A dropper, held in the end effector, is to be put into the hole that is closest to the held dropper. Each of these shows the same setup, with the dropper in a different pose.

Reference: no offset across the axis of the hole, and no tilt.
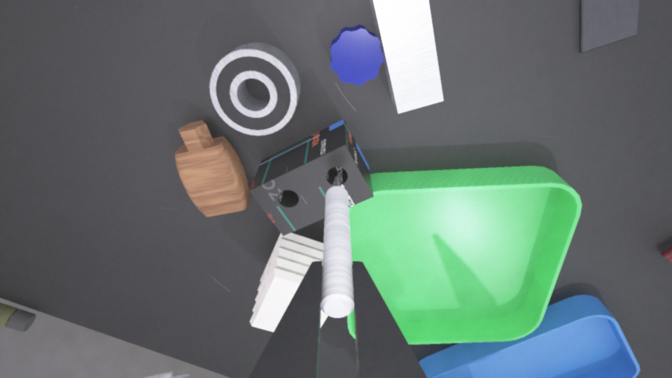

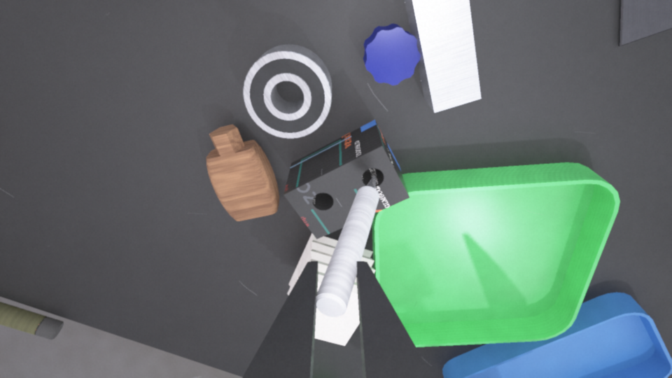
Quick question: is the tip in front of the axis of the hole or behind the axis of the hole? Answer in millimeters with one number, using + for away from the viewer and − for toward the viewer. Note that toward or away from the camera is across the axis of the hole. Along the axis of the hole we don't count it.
-0.5
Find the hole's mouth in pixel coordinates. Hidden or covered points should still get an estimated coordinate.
(372, 178)
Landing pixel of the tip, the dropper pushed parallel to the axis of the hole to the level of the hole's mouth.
(374, 176)
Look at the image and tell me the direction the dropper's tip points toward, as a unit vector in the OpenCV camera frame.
[0.25, -0.51, 0.82]

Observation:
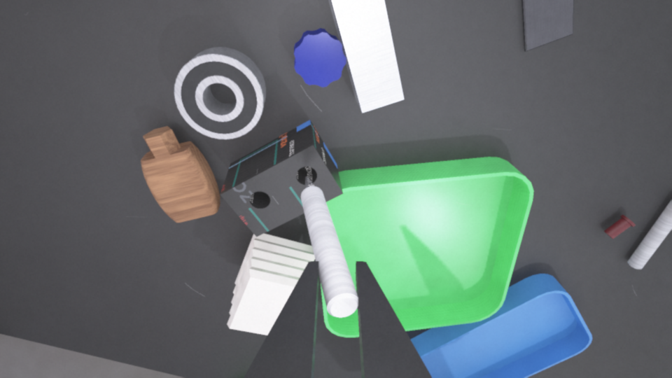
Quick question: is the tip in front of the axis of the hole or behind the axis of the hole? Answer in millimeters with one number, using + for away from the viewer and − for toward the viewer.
-3.3
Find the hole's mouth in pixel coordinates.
(306, 175)
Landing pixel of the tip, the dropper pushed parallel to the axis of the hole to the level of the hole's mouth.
(306, 170)
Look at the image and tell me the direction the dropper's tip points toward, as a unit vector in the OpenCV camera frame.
[-0.21, -0.51, 0.84]
